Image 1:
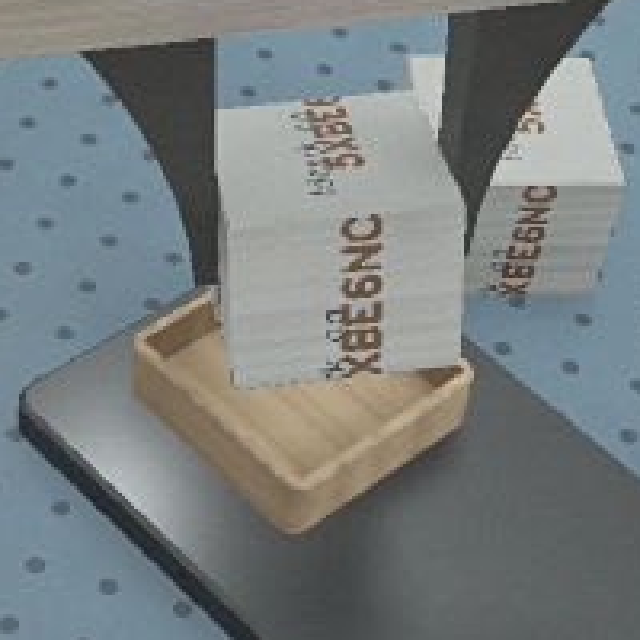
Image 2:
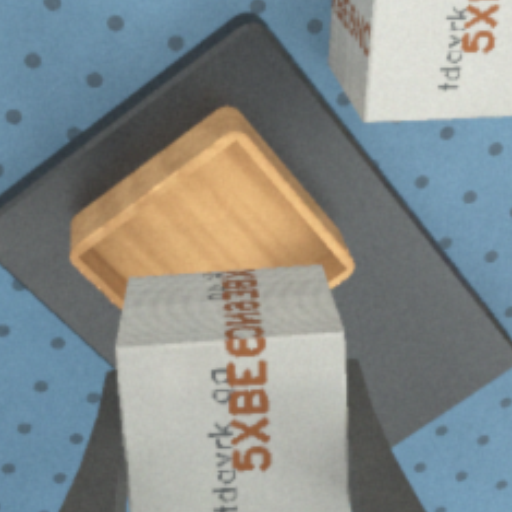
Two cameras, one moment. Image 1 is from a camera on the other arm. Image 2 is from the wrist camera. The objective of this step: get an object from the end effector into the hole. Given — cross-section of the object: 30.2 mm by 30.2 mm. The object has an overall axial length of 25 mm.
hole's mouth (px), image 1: [304, 355]
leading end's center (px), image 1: [326, 315]
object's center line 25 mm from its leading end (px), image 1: [325, 157]
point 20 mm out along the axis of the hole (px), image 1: [321, 258]
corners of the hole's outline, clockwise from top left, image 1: [143, 339], [308, 241], [465, 370], [300, 480]
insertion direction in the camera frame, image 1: [-0.07, 0.65, 0.76]
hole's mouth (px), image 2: [216, 263]
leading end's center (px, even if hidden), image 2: [230, 359]
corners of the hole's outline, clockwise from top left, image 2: [77, 257], [236, 139], [347, 269], [198, 373]
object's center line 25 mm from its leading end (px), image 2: [236, 443]
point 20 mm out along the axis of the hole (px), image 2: [232, 335]
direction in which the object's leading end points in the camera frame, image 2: [-0.05, -0.21, 0.98]
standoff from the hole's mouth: 0.0163 m
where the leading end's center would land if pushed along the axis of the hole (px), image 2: [218, 299]
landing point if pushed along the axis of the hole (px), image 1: [312, 393]

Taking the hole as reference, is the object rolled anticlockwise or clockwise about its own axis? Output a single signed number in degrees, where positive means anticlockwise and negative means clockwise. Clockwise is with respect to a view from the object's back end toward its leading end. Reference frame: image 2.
-35

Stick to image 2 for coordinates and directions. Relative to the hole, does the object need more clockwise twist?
No.

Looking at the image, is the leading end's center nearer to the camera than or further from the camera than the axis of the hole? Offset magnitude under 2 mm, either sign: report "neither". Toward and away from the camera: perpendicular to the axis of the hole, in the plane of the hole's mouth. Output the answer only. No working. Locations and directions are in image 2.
further

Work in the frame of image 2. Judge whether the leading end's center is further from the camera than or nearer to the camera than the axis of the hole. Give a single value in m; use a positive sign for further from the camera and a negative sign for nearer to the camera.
+0.0074

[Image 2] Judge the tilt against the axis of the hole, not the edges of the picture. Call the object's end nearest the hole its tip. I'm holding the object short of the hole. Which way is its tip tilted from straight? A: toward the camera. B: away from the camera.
B

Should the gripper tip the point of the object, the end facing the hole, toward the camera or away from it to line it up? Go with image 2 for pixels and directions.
Toward the camera

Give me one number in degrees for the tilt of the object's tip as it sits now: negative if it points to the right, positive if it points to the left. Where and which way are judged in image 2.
-4°
